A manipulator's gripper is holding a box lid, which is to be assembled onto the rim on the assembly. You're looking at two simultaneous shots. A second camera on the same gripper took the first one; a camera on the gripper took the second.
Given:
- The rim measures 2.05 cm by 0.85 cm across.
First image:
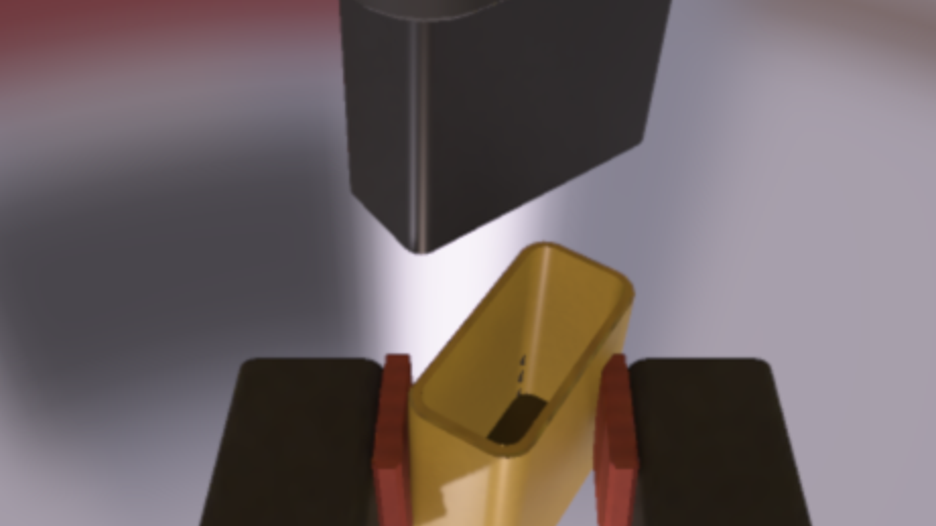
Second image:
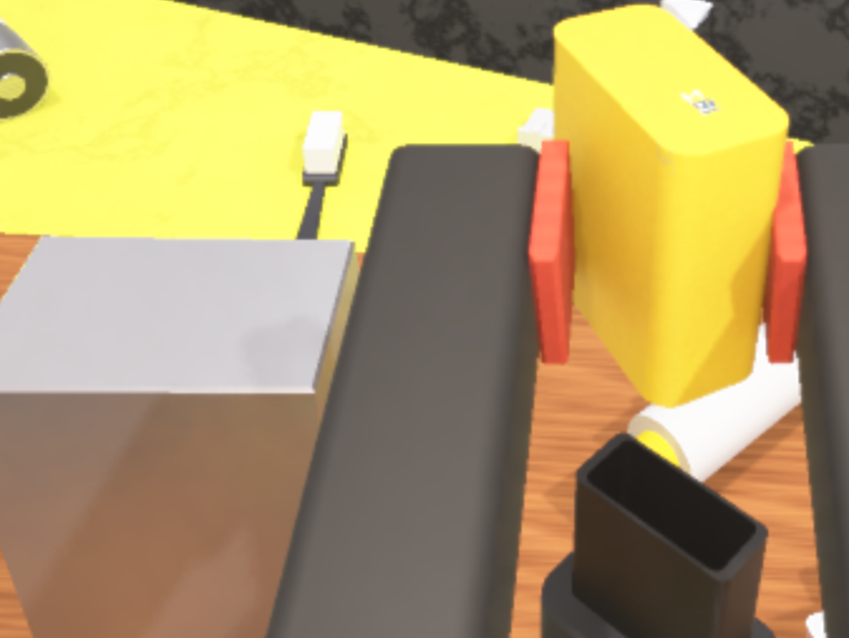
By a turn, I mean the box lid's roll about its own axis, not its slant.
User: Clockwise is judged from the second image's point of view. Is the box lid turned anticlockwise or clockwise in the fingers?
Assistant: Anticlockwise
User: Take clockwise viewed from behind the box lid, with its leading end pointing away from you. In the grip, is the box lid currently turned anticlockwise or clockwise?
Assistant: Anticlockwise
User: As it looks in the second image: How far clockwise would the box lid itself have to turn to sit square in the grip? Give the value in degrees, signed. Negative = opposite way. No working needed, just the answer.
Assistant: +30.2
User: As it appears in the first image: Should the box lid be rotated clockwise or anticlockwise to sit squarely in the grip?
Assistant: Anticlockwise
